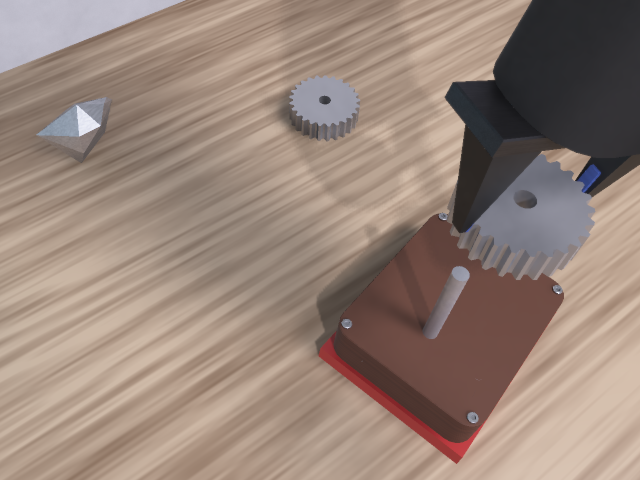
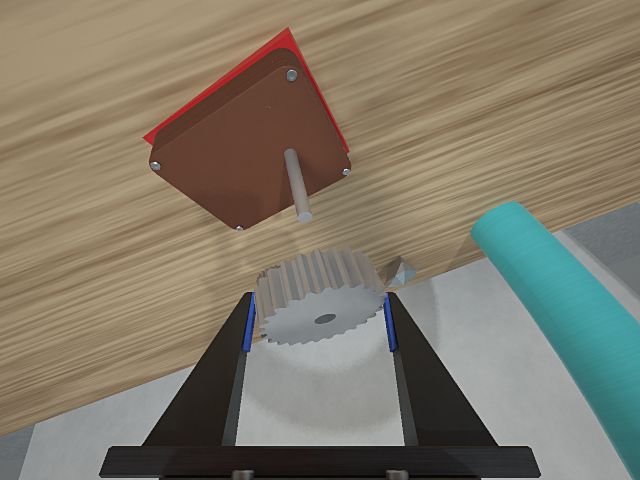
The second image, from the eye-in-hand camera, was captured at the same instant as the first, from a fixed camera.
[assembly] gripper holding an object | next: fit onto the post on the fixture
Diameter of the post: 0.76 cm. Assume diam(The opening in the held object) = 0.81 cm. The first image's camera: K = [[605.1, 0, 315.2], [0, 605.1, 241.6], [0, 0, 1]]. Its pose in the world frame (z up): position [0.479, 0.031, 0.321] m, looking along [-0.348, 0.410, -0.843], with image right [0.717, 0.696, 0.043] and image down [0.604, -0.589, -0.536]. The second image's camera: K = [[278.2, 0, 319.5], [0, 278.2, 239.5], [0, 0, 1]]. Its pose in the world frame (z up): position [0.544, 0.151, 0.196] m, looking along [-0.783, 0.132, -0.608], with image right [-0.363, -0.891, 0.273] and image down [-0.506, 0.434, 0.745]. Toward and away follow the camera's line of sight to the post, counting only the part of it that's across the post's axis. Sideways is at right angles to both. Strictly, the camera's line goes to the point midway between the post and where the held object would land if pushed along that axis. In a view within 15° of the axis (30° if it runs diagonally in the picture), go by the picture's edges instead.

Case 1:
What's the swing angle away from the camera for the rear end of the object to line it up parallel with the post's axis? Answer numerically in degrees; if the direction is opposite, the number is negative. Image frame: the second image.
0
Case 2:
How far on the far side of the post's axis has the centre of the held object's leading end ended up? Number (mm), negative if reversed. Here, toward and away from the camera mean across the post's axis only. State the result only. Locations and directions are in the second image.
-7.7
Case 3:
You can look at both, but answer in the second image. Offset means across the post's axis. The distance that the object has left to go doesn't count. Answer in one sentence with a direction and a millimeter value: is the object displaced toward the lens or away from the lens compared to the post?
It is displaced 7.7 mm toward the lens.
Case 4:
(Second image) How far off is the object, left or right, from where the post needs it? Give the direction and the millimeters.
2.2 mm left
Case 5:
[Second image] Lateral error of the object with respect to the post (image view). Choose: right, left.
Left
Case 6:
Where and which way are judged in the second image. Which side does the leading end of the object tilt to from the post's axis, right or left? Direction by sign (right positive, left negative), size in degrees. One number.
-3
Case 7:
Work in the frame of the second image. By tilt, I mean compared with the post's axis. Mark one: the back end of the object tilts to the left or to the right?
right
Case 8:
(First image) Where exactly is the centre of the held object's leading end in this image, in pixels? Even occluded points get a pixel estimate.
(511, 224)
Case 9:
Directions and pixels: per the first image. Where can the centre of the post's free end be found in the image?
(460, 273)
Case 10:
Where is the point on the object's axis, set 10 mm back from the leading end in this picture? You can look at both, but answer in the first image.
(521, 207)
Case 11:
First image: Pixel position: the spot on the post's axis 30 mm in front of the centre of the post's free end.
(483, 231)
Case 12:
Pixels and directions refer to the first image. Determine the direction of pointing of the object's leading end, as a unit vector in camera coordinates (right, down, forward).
[-0.05, 0.56, 0.82]
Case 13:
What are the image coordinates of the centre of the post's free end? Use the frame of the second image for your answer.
(305, 217)
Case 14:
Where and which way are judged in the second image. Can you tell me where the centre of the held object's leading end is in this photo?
(315, 284)
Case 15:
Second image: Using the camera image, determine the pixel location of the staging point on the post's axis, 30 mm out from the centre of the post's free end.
(316, 267)
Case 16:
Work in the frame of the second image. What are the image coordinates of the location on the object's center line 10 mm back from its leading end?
(322, 307)
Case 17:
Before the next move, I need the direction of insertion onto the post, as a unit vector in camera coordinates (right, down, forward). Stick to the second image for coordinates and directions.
[-0.20, -0.78, 0.59]
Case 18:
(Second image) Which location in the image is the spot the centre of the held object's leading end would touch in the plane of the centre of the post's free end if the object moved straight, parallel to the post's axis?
(298, 207)
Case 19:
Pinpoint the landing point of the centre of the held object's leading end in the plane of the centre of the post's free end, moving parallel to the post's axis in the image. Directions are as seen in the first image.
(476, 285)
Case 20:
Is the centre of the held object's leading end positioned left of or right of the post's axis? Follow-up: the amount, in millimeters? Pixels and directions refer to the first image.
Right, 7.9 mm
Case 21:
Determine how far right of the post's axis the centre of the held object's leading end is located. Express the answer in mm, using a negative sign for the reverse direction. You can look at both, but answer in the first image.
7.9
